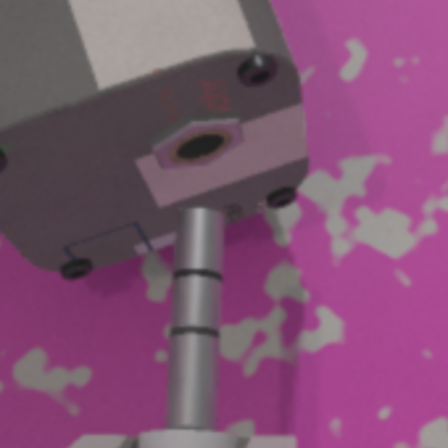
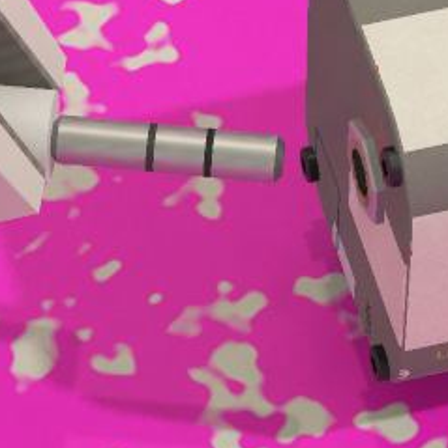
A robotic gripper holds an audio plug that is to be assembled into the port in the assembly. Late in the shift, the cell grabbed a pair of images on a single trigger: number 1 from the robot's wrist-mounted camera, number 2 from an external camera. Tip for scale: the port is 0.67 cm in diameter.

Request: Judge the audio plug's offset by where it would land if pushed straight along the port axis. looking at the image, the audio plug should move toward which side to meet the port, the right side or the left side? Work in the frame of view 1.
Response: the right side

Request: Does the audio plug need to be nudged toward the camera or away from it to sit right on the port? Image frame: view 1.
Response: Away from it

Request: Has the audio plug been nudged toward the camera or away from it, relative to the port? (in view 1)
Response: Toward it

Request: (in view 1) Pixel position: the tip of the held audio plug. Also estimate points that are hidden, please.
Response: (200, 209)

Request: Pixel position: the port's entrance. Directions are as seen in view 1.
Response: (200, 146)

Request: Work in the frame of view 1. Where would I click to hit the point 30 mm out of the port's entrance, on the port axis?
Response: (274, 349)

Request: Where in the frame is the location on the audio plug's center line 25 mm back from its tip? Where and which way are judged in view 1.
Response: (192, 398)

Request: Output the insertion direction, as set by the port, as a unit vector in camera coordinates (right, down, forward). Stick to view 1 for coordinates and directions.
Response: [-0.35, -0.91, 0.21]

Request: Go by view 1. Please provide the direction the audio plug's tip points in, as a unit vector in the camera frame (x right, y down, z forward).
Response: [0.01, -0.97, 0.24]

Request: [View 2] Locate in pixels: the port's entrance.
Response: (360, 172)

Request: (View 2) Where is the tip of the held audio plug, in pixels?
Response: (283, 159)

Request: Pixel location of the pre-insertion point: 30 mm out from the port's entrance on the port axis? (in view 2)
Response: (135, 220)

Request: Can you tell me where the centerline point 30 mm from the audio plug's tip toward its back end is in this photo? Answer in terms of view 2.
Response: (52, 138)

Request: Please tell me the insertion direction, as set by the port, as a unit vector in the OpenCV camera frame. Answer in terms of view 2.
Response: [0.97, -0.20, 0.15]

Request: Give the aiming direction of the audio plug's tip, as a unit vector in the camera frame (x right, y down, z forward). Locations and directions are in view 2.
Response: [0.99, 0.09, -0.07]

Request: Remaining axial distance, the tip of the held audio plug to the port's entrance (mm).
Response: 10 mm

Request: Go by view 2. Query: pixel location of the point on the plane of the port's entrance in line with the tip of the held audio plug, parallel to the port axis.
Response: (354, 144)

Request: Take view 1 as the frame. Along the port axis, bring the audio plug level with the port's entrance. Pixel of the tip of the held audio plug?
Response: (177, 145)

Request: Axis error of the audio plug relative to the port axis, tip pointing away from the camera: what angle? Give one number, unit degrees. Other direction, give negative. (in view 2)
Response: -12

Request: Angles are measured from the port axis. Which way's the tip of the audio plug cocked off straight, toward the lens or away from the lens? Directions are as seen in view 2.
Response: Toward
